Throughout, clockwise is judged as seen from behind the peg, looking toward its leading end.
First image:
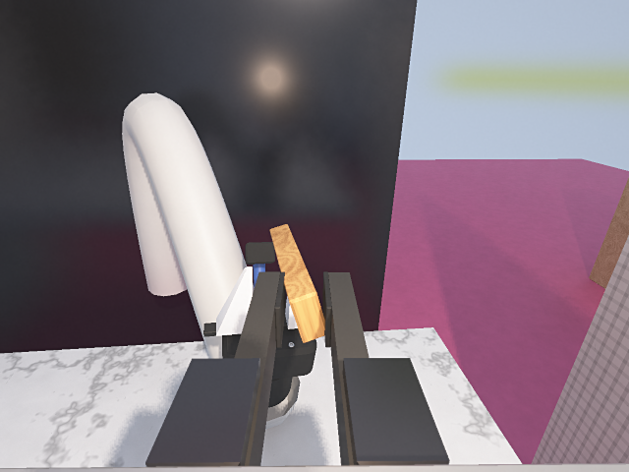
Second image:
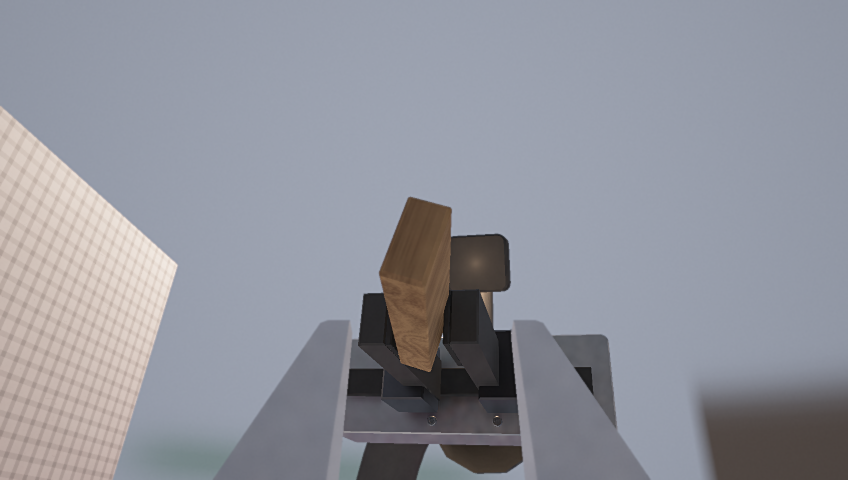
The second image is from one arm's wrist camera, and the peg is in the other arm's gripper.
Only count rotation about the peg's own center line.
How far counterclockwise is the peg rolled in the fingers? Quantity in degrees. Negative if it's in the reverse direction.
+15
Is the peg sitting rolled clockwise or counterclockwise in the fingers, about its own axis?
Counterclockwise
